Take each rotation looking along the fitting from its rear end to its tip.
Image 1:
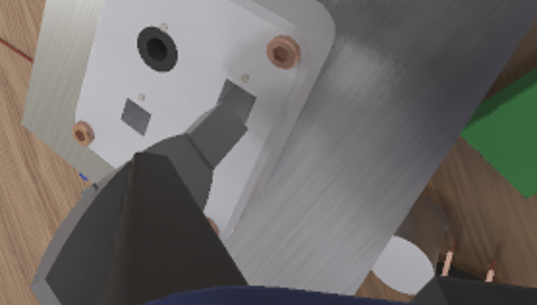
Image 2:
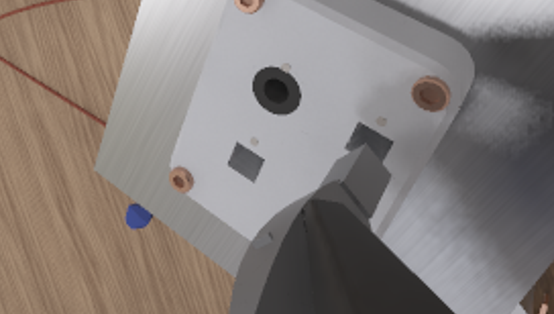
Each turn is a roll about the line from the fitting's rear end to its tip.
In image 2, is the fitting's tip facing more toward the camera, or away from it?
Away
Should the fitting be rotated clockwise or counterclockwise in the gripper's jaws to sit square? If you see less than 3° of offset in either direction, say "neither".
Counterclockwise
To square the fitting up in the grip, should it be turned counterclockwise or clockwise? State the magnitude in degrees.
Counterclockwise, 22°
